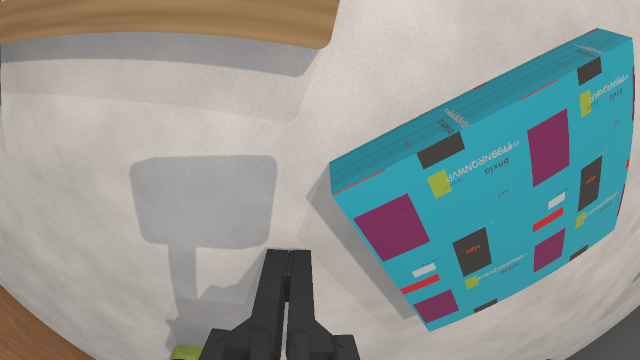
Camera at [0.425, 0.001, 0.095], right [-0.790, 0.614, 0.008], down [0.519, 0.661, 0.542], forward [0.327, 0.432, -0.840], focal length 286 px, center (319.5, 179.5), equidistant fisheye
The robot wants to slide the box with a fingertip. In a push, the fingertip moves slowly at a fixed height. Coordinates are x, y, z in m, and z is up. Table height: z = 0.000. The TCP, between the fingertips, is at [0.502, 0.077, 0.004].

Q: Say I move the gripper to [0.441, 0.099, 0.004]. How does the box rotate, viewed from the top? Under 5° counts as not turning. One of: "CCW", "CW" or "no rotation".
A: no rotation

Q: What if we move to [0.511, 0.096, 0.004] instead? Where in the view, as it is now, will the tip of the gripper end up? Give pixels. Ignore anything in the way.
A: [299, 289]
